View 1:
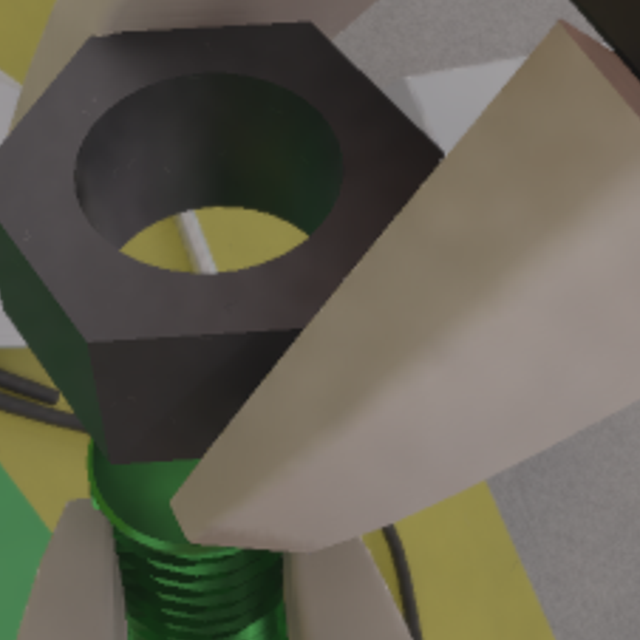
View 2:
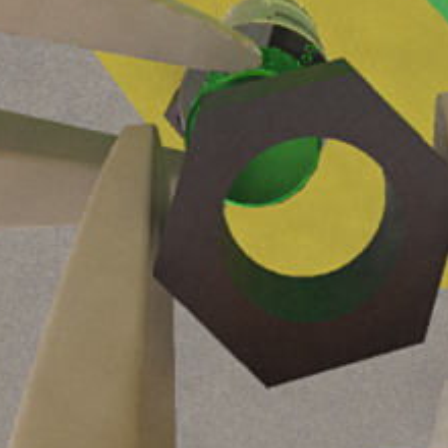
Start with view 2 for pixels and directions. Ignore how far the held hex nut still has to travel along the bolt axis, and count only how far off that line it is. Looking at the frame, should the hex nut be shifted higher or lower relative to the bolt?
Higher
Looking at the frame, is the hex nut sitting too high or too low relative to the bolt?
Too low
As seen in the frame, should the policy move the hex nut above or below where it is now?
Above
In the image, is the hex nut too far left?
No
